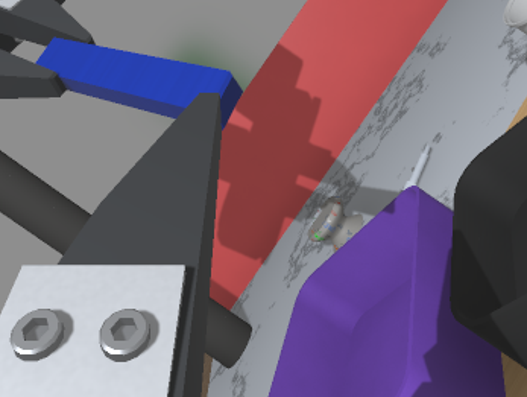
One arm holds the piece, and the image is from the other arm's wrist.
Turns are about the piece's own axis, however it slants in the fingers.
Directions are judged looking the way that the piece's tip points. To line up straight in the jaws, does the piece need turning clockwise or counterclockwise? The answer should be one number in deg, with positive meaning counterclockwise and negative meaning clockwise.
11

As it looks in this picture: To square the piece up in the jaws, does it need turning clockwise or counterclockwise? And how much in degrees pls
11 deg clockwise
